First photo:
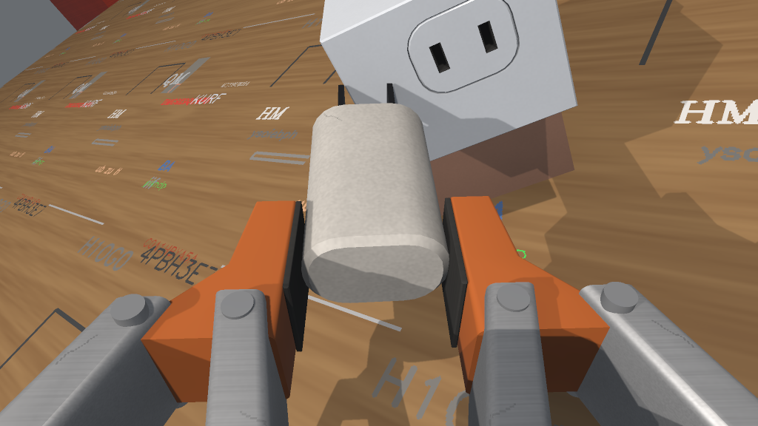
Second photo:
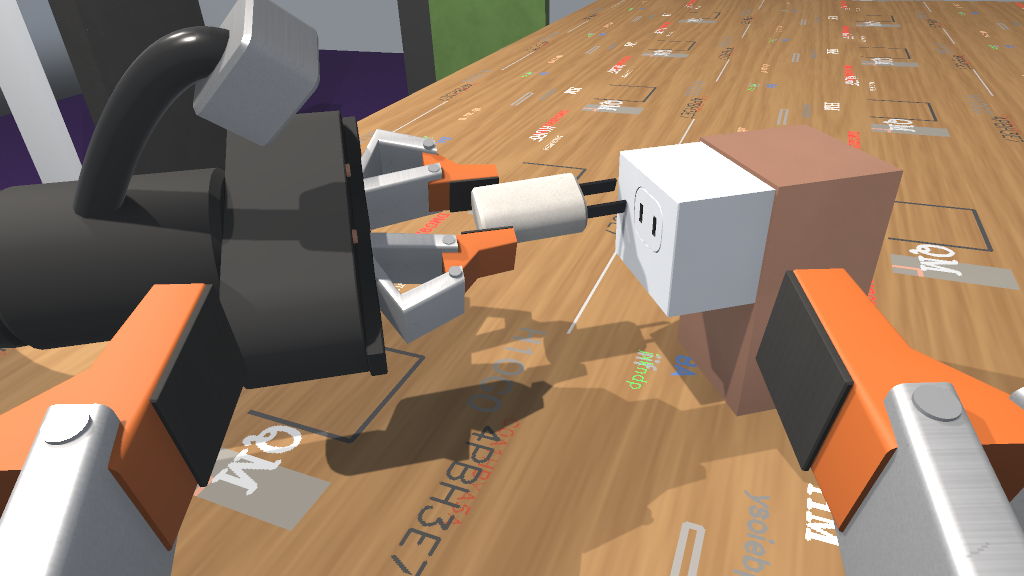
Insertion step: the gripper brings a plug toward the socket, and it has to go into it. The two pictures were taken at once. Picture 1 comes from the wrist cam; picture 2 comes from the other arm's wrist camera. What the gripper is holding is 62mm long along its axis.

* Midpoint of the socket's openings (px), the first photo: [463, 47]
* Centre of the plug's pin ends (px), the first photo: [365, 93]
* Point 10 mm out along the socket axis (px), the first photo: [470, 65]
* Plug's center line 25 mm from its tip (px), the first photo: [368, 150]
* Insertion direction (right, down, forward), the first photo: [-0.03, -0.68, 0.74]
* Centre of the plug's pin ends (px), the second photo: [620, 195]
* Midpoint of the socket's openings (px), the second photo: [647, 219]
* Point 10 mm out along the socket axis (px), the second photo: [623, 223]
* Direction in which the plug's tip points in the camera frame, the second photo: [0.97, -0.18, 0.15]
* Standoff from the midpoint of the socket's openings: 0 mm
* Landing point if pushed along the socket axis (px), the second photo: [621, 195]
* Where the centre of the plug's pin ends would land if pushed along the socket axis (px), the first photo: [365, 93]
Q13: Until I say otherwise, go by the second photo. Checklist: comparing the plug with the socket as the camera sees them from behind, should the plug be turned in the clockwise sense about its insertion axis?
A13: No
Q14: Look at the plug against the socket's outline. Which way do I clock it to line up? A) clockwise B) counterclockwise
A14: B
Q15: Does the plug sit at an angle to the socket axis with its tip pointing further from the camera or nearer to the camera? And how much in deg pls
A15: 0.6 degrees nearer
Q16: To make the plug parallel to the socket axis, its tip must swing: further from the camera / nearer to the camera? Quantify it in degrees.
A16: 0.6 degrees further
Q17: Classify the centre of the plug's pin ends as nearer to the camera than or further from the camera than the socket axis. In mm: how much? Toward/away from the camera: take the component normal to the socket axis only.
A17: 25 mm further
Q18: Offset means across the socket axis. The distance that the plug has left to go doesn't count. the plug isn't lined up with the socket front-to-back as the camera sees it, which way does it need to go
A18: forward, toward the camera
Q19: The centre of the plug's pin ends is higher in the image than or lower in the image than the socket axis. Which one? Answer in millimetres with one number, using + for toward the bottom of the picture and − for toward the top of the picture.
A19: -11
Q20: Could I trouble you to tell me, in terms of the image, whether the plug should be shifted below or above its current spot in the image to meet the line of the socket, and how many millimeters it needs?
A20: Below, 11 mm
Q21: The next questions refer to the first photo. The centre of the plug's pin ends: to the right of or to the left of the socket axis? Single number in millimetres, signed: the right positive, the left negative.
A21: -27
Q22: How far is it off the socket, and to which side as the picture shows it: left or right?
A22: 27 mm to the left
